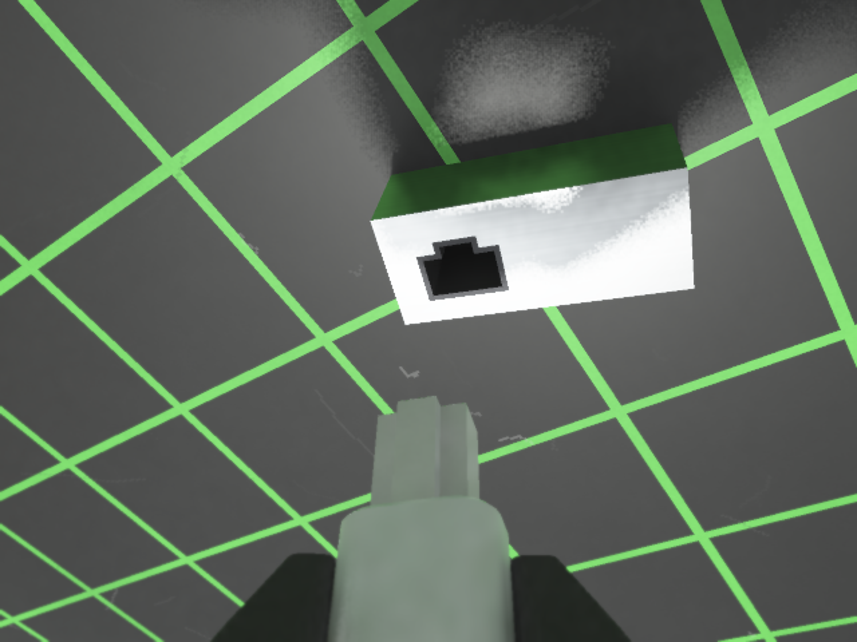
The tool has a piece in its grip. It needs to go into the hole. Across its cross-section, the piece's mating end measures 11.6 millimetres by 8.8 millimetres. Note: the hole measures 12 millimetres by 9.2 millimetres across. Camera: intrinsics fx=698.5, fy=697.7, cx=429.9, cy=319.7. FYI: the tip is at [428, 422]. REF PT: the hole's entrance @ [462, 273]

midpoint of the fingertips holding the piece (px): [423, 581]
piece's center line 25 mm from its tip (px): [423, 616]
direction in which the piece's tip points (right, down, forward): [0.02, -0.71, 0.70]
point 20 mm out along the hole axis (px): [447, 348]
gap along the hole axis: 33 mm
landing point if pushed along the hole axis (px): [457, 284]

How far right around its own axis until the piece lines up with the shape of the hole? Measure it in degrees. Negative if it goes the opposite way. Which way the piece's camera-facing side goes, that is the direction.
-0.2

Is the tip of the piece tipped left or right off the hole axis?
left

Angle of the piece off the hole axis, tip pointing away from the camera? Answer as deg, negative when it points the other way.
-8.1

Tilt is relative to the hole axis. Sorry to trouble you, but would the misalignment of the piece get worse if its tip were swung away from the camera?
No

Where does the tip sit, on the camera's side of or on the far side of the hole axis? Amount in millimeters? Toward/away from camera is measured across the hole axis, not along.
far side, 2 mm

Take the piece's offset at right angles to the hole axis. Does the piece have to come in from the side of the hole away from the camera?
Yes
